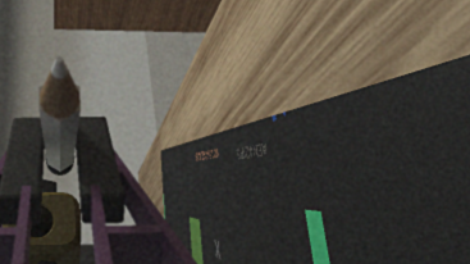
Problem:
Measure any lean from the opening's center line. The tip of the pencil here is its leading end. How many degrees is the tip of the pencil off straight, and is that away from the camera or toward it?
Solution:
20.5°, away from the camera
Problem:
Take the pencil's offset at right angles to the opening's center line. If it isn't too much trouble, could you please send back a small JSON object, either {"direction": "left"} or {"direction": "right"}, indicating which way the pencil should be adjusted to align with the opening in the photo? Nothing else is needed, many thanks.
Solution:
{"direction": "left"}
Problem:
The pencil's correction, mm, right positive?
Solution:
-9.5 mm
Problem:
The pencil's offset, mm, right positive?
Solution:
9.5 mm
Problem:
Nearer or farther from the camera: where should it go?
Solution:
nearer
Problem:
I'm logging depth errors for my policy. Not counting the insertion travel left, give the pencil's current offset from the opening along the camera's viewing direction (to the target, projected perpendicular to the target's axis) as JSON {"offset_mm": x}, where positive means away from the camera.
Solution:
{"offset_mm": 9.3}
